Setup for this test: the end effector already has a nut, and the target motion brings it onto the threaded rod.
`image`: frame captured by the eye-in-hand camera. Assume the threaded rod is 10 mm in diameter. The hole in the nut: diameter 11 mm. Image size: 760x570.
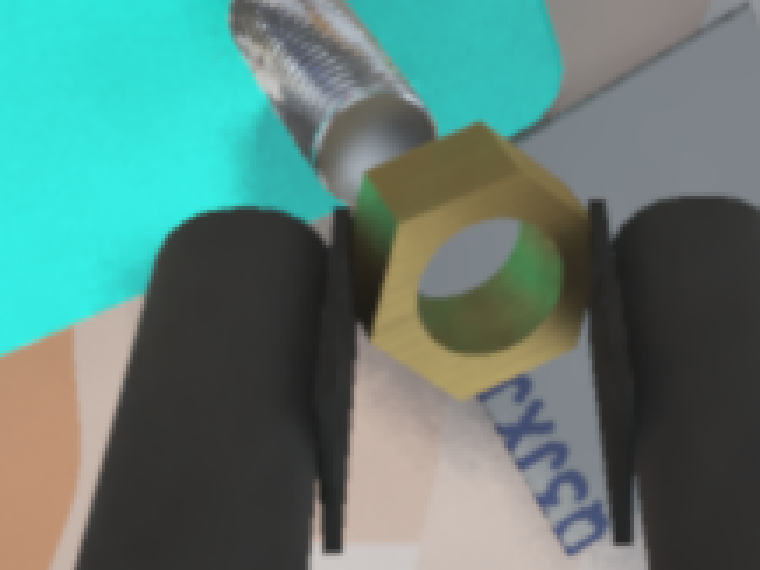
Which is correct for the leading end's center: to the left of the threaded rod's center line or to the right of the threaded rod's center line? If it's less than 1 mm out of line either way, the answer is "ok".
Right
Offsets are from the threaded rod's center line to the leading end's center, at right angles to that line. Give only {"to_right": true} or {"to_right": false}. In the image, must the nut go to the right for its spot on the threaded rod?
{"to_right": false}
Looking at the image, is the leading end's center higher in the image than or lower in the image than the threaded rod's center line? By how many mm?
4.9 mm lower
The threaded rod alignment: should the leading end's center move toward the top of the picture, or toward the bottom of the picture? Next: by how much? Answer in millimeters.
4.9 mm up
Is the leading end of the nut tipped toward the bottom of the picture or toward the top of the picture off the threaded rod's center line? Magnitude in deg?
3° up
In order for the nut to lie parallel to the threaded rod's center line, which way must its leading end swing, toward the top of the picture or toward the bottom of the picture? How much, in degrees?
3° down
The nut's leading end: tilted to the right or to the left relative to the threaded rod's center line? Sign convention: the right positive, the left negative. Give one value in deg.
-1
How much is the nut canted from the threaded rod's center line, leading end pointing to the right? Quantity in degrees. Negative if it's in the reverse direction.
-1
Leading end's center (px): (451, 231)
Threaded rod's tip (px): (378, 150)
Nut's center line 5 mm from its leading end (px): (473, 264)
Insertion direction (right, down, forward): [-0.33, -0.36, 0.88]
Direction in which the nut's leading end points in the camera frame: [-0.35, -0.39, 0.85]
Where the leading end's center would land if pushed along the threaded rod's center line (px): (429, 202)
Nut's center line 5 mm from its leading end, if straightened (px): (472, 261)
